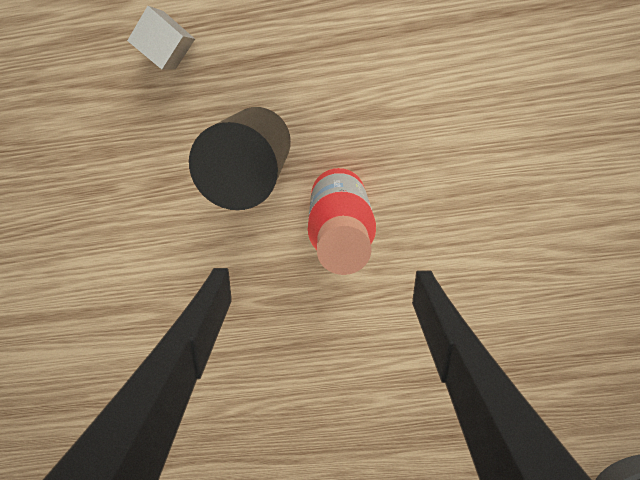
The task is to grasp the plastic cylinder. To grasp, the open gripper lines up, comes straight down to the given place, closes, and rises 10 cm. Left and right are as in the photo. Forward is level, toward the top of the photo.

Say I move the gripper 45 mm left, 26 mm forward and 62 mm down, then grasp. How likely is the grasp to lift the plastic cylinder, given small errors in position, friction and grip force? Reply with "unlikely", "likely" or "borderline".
unlikely
